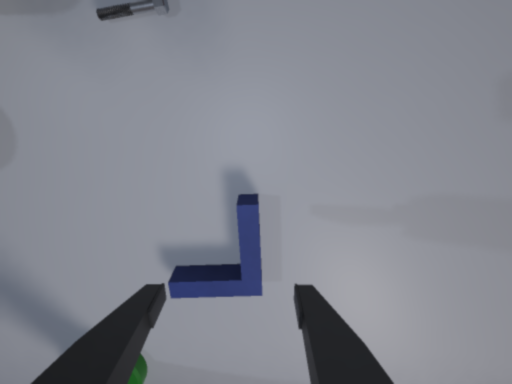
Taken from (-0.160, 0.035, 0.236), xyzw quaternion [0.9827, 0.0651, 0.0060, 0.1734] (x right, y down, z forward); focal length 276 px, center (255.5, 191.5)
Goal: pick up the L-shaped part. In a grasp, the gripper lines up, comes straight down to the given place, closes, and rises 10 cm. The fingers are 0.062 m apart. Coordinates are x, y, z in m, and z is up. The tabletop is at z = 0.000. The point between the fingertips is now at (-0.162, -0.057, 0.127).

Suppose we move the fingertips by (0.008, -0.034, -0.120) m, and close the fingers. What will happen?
It's held firmly, and lifts cleanly.
